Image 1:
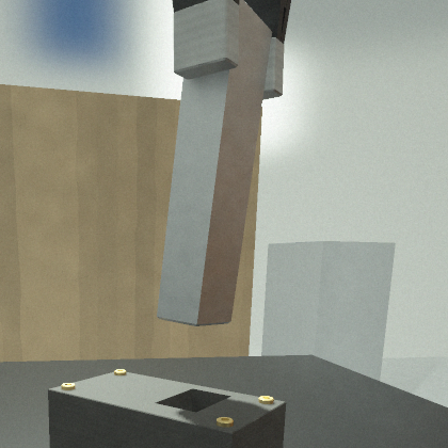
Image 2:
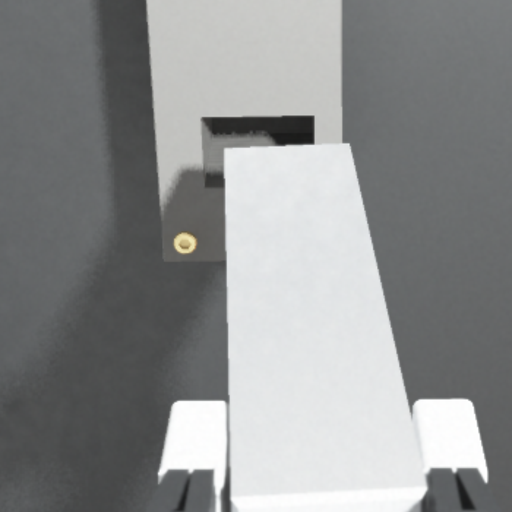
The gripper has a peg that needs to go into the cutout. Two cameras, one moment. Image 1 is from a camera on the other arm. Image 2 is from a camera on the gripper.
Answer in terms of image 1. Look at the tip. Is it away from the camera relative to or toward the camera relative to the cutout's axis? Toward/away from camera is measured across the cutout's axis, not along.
away

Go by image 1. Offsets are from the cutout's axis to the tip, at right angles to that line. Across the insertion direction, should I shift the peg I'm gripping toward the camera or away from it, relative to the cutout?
I should shift it toward the camera.

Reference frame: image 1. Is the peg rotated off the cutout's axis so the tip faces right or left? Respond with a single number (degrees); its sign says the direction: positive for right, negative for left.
-5.4

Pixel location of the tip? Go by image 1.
(194, 321)

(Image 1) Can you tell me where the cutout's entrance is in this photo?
(194, 399)

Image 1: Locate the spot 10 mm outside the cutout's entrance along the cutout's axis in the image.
(195, 372)

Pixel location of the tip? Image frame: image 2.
(287, 181)

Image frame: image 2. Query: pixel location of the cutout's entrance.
(258, 152)

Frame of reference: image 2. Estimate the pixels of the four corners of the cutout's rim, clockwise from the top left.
(200, 117), (314, 115), (315, 186), (204, 188)

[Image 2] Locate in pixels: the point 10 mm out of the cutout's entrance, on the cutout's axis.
(257, 169)

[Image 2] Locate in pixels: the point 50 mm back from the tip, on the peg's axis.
(303, 321)

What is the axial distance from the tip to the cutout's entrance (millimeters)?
28 mm

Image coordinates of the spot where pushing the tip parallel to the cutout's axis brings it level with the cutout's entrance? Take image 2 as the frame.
(287, 131)

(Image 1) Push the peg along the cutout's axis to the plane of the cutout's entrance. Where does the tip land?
(192, 393)

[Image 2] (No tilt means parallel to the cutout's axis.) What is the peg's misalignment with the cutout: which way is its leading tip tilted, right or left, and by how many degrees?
Left, 3.4 degrees

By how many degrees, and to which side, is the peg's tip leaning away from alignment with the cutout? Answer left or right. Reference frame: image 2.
3.4 degrees, left
